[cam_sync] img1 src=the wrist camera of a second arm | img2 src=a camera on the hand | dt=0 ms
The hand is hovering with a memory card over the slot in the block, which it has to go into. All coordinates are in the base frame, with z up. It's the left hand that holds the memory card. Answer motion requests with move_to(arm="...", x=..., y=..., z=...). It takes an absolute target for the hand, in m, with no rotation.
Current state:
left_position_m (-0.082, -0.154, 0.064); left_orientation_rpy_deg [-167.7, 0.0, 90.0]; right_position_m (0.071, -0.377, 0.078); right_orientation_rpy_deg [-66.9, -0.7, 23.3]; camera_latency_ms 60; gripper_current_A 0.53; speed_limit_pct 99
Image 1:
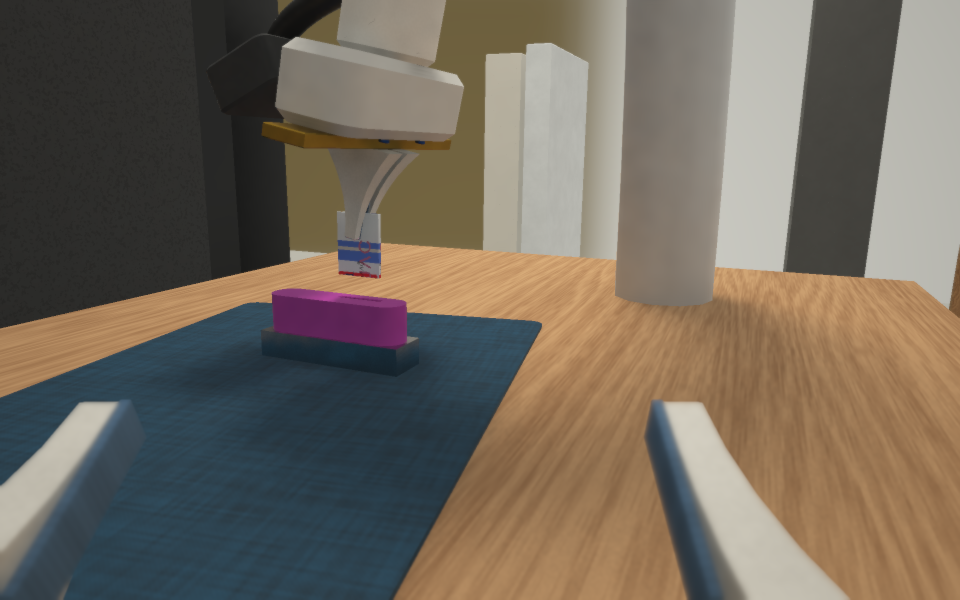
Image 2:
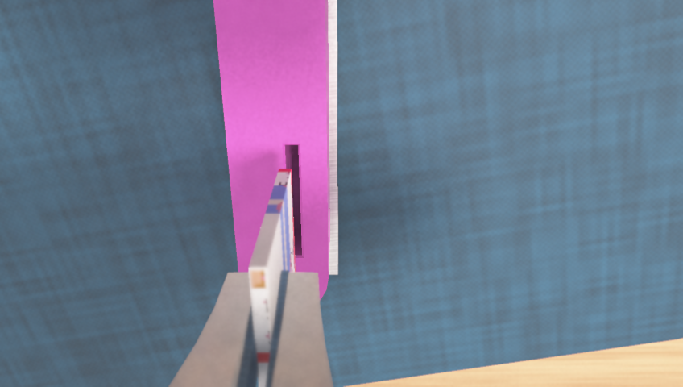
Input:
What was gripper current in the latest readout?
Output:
0.53 A
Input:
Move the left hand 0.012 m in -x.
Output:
move_to(arm="left", x=-0.094, y=-0.154, z=0.064)
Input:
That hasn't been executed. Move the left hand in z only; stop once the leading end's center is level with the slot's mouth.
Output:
move_to(arm="left", x=-0.082, y=-0.154, z=0.052)
